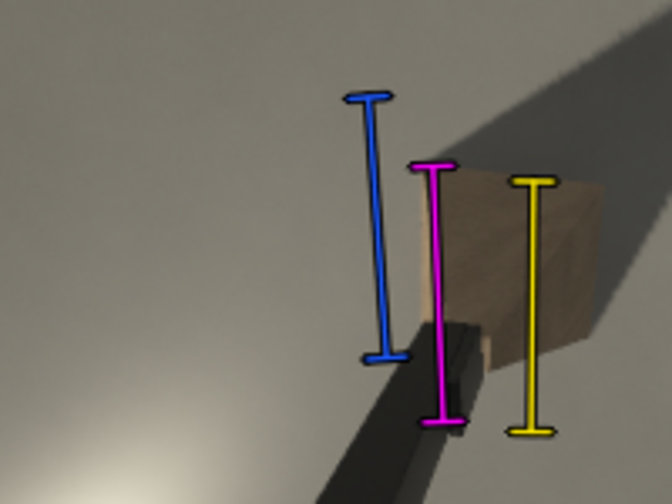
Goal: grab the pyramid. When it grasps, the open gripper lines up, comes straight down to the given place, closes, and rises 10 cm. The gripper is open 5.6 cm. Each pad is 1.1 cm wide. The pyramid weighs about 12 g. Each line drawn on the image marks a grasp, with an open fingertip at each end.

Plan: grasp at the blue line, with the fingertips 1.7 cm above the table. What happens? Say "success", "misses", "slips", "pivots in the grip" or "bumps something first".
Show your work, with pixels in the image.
Open fingertips: (386, 358) and (368, 97)
Way in: clear.
Between the pads: nothing. They close 0.4 cm to the side of it.
Answer: misses
